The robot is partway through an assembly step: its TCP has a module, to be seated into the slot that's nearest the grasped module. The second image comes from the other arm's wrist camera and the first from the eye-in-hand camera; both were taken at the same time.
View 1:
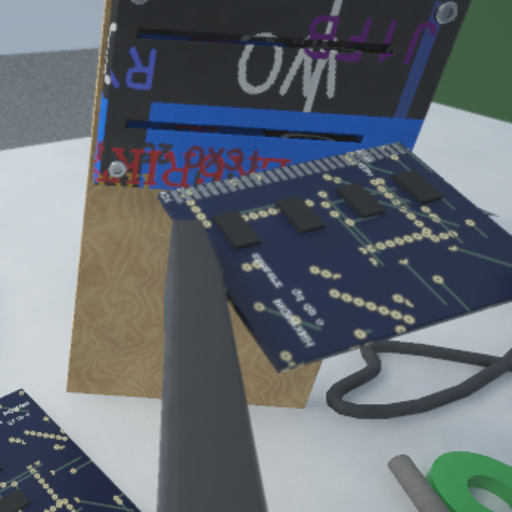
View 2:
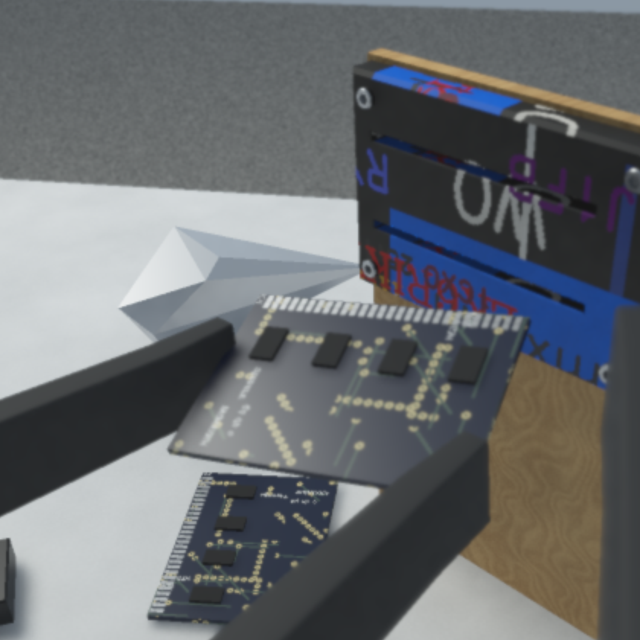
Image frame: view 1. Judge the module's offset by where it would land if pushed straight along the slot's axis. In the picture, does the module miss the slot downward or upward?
It misses upward in the picture.
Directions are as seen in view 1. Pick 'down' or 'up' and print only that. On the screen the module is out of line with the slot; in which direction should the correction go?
down
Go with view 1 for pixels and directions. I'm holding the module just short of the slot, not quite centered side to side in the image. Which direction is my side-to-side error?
Rightward.
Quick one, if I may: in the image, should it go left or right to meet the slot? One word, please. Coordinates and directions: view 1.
left
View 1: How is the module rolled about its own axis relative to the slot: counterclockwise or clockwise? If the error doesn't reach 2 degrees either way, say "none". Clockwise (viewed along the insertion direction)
counterclockwise
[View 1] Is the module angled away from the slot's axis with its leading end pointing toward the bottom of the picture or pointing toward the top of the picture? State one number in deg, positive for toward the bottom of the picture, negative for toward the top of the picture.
-16.7
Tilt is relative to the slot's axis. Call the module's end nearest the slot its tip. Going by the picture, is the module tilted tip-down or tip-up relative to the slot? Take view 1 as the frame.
tip-up
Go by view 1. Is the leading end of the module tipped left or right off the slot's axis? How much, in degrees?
left, 21.0 degrees
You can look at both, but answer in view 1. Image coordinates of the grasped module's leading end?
(284, 168)
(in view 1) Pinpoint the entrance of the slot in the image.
(244, 131)
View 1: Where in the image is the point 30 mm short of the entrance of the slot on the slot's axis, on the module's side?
(280, 178)
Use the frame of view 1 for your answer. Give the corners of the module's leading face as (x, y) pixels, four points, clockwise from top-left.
(162, 191), (395, 141), (392, 147), (161, 197)
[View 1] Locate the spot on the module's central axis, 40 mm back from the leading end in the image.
(419, 312)
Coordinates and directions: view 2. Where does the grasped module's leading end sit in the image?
(388, 307)
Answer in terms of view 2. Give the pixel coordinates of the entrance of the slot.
(470, 263)
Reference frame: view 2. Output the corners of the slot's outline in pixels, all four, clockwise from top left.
(374, 220), (582, 304), (581, 313), (374, 228)
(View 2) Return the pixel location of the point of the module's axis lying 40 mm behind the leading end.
(312, 463)
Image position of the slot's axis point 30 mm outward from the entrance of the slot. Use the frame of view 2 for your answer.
(374, 315)
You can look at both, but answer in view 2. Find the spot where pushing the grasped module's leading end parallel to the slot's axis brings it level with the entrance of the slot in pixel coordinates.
(474, 260)
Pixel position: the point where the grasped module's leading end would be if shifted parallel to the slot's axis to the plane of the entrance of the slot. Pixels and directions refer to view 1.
(250, 127)
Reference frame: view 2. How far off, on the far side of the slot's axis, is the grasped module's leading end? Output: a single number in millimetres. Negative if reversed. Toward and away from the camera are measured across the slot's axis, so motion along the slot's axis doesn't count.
-2
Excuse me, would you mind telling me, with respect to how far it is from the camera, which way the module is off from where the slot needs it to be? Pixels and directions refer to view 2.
Too near the camera
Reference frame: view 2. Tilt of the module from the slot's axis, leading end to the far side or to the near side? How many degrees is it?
far side, 7.3 degrees
